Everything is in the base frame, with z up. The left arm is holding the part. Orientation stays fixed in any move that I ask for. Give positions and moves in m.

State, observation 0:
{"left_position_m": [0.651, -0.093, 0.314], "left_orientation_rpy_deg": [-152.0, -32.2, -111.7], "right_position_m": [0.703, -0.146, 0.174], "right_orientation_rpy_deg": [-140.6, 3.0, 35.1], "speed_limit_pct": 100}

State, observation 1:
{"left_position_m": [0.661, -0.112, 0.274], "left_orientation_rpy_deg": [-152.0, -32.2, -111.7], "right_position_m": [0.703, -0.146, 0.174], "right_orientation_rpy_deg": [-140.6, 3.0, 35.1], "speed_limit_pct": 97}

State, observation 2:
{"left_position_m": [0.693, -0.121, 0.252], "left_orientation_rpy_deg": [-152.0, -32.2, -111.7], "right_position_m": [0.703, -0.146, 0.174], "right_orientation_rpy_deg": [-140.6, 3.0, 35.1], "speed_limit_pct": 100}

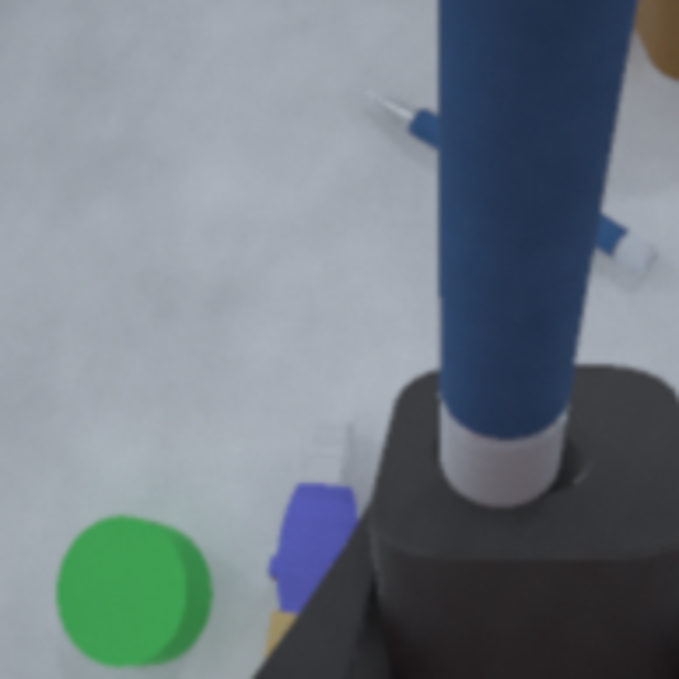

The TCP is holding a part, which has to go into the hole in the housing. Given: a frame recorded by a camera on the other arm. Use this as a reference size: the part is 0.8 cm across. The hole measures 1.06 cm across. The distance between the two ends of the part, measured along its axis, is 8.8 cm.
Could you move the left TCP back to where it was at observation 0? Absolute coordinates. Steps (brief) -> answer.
Now at [0.693, -0.121, 0.252]
Move by [-0.042, 0.028, 0.062]
x: 0.693 - 0.042 = 0.651
y: -0.121 + 0.028 = -0.093
z: 0.252 + 0.062 = 0.314
So: [0.651, -0.093, 0.314]
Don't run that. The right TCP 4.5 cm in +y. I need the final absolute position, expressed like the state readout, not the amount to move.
[0.703, -0.101, 0.174]
